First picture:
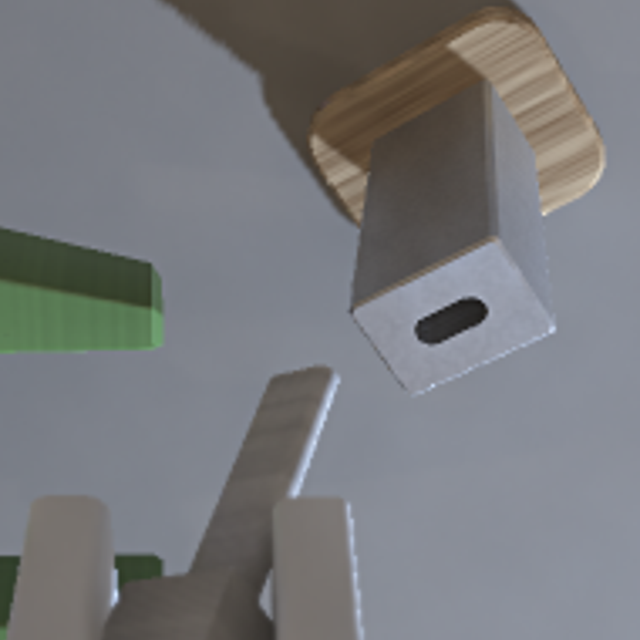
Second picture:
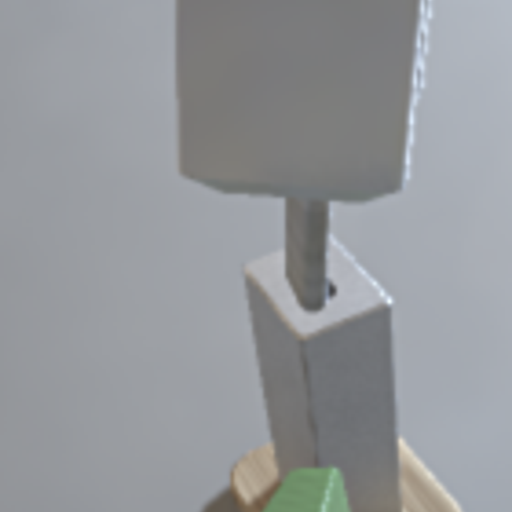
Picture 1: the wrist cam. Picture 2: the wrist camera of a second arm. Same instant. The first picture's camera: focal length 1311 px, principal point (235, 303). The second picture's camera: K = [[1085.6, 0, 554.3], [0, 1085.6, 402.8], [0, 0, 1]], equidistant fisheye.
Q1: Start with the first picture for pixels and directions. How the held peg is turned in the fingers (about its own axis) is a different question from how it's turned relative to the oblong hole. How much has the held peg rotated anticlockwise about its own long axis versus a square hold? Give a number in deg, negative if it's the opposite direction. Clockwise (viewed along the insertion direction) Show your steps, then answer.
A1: Across its tip, its midline runs from (270, 389) to (336, 374)
Square in the fingers, that would run from (266, 374) to (340, 389)
So it's rolled about 29° anticlockwise
Answer: +29
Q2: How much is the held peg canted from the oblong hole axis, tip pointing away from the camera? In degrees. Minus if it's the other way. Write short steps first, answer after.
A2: If it were straight, the held peg would be seen about 35° from end-on
It's seen about 43° from end-on
Its back end leans 43 - 35 = 8° further from the camera, so its tip points nearer to the camera
Answer: -8
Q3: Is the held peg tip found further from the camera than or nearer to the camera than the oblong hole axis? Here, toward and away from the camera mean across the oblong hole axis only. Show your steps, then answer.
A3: The first picture: tip at (303, 381), oblong hole at (450, 321)
The second picture: tip at (305, 287), oblong hole at (314, 281)
Let g be the gap along the axis, d the offset away from the first picture's camera, and s the offset to the right in the first picture
s ≈ -13.3 mm
In the first picture it looks 5.8 mm out along the axis: 0.53 g + 0.85 d + 0.08 s = 5.8
In the second picture it looks -0.5 mm out along the axis: 0.78 g - 0.13 d + 0.61 s = -0.5
Solving: g = 10.1 mm, d = 1.8 mm
Answer: further
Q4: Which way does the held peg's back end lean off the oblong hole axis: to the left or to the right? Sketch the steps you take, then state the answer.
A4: Tip at (303, 381)
30 mm back along its center line: (203, 635)
If it were straight, that would be at (261, 612)
The difference has a component of 58.7 px to the left
At about 13.39 px/mm, that's 58.7 / 13.39 = 4.4 mm
Its back end leans asin(4.4 / 30) = 8° that way, so its tip points to the right
Answer: left
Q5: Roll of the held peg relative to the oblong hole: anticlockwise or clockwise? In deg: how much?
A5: 7 deg clockwise
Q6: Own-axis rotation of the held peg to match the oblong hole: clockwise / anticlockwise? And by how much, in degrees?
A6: 7 deg anticlockwise
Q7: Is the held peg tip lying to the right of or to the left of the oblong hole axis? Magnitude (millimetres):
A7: 13.3 mm left
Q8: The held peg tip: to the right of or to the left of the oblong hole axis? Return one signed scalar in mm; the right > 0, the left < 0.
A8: -13.3
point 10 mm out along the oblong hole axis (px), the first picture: (450, 379)
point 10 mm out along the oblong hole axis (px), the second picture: (308, 213)
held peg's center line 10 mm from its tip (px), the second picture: (306, 219)
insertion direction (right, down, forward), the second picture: [-0.07, 0.70, 0.71]
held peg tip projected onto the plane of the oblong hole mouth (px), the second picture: (313, 359)
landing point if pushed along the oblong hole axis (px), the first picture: (313, 323)
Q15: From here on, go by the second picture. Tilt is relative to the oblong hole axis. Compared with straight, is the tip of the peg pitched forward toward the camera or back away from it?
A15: The tip is pitched back away from the camera.
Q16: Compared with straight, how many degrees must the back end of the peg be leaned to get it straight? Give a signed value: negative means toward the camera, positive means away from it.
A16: +10°
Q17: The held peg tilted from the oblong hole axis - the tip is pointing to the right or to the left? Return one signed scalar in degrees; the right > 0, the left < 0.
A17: -5
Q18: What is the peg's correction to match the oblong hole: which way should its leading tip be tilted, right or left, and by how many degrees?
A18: Right, 5 degrees
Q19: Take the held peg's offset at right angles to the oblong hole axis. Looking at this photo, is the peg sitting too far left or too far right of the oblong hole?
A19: It's sitting too far left.
